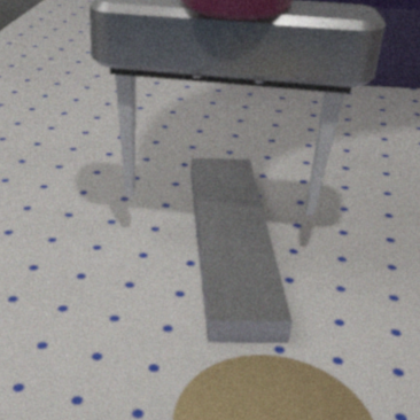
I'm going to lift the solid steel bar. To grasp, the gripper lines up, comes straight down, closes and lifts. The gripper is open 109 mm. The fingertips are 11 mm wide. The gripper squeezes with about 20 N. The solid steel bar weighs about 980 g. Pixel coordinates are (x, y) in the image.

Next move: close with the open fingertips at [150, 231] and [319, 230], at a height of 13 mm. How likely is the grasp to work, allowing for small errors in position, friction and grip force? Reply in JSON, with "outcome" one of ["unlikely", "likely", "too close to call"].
{"outcome": "too close to call"}
